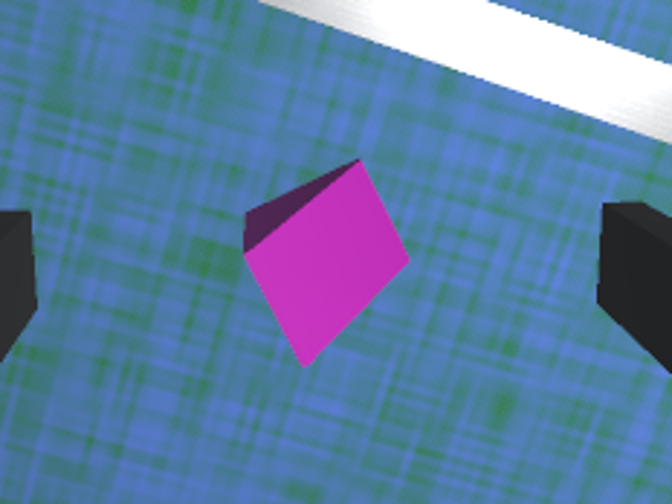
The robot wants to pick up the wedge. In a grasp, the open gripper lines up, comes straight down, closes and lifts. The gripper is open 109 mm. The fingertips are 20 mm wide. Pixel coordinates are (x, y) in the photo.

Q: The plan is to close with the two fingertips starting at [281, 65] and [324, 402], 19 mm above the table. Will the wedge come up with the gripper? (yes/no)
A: yes
